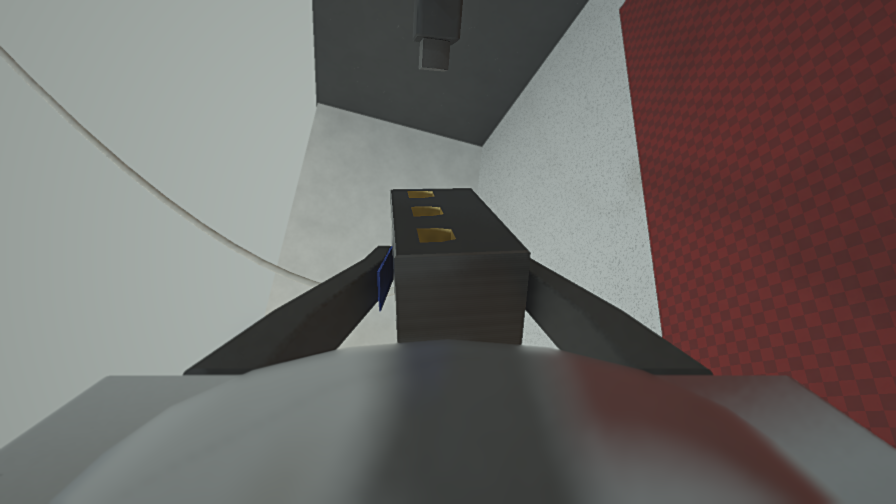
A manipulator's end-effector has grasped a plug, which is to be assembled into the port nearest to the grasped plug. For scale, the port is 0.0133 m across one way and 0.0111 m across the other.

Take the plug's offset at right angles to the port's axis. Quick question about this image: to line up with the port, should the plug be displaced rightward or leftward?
It should be displaced leftward.

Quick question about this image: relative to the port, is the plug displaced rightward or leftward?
It's displaced rightward.

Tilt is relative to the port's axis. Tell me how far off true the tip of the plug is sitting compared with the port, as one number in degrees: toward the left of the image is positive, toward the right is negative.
4°
